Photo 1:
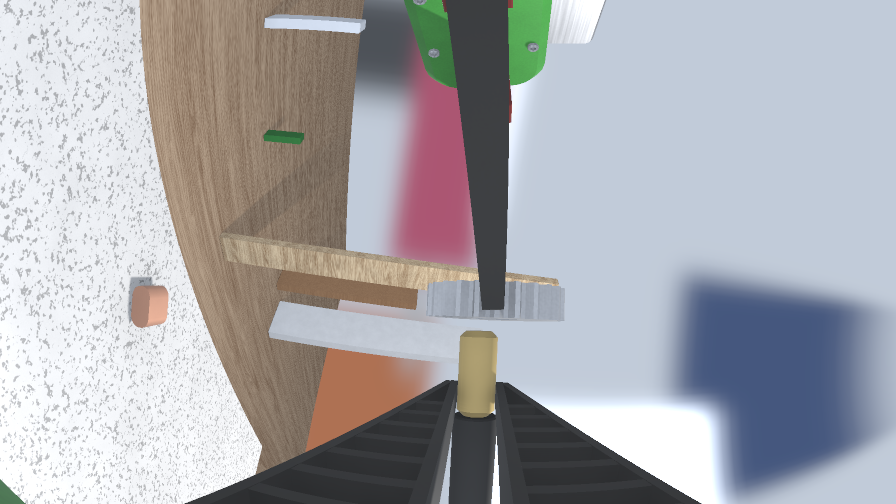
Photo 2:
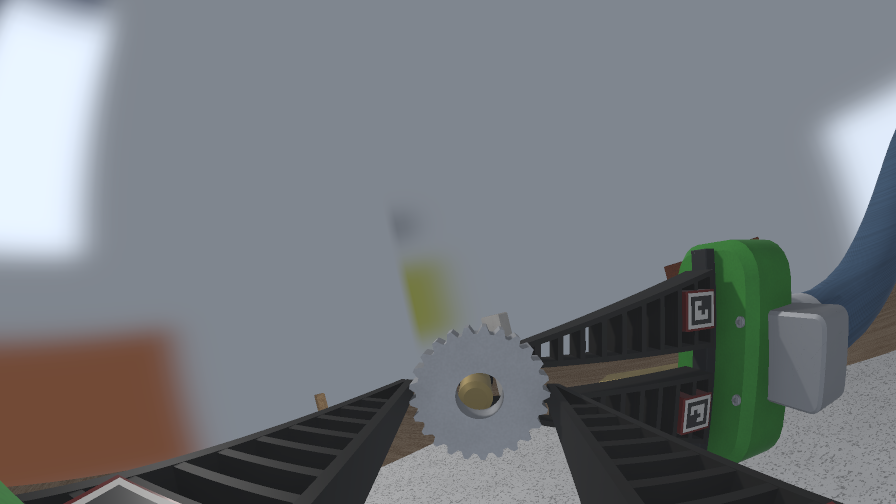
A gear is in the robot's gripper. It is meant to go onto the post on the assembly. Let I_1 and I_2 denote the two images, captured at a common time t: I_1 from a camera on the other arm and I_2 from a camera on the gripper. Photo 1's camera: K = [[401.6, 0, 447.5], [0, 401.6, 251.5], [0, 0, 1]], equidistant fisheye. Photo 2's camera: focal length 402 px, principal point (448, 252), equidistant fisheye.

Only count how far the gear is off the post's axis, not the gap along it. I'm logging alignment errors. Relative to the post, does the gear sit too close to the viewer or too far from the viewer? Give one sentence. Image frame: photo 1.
It sits too close to the viewer.

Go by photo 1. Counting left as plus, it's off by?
-4.8 mm

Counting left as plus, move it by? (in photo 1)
4.8 mm

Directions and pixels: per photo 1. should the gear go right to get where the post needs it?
no
